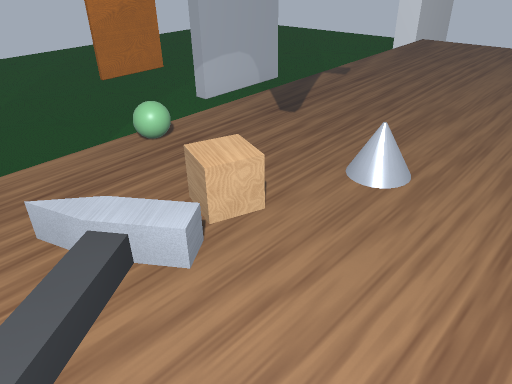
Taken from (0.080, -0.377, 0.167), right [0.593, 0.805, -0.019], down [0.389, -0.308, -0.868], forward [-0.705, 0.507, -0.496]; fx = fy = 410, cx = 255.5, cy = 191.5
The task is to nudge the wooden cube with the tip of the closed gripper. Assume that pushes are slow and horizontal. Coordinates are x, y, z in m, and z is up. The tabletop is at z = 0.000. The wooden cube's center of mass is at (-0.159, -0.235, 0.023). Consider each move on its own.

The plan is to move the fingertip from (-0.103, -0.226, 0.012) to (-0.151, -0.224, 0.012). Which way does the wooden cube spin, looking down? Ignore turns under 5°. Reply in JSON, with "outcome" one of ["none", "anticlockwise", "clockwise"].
{"outcome": "anticlockwise"}

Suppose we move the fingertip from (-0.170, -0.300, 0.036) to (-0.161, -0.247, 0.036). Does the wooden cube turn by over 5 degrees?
No.

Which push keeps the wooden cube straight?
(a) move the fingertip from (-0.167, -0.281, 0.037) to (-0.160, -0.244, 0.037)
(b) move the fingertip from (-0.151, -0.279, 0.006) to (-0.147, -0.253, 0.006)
(a)
